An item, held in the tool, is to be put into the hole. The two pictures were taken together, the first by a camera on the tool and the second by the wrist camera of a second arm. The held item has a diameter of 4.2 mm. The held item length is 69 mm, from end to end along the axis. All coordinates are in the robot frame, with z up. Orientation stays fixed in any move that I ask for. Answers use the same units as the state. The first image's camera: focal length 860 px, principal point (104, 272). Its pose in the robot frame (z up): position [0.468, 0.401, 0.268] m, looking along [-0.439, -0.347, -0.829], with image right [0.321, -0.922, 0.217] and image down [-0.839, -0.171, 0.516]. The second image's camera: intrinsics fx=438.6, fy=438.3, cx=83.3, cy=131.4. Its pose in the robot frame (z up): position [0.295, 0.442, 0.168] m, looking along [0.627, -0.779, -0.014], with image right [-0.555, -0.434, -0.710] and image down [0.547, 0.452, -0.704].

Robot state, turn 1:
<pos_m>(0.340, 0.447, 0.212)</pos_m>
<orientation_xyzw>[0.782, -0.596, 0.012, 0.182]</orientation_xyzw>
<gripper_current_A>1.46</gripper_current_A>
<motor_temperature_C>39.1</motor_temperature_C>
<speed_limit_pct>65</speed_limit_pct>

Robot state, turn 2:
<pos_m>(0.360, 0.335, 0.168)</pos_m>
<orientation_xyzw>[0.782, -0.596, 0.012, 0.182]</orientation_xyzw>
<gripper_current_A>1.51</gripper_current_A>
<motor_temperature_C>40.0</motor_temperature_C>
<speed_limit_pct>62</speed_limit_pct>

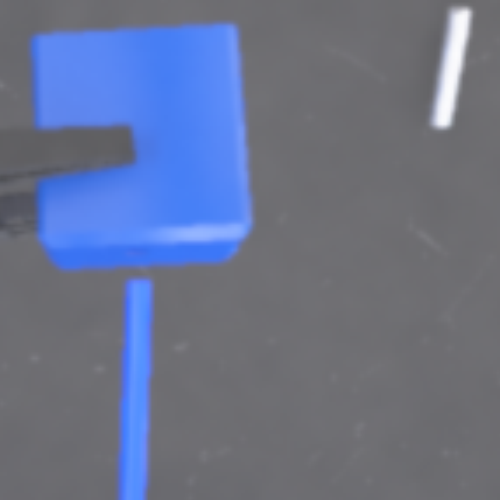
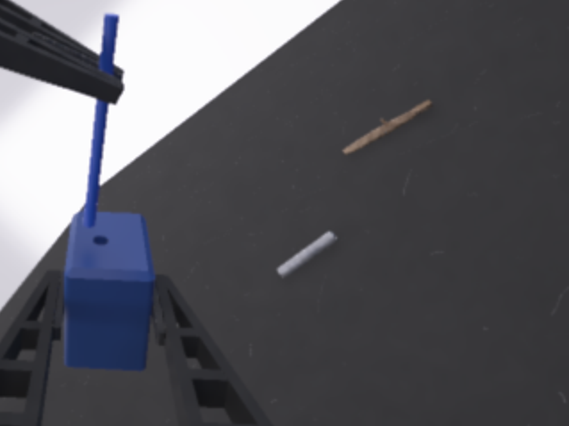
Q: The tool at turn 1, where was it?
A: (0.340, 0.447, 0.212)

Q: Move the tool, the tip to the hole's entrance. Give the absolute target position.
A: (0.362, 0.335, 0.161)
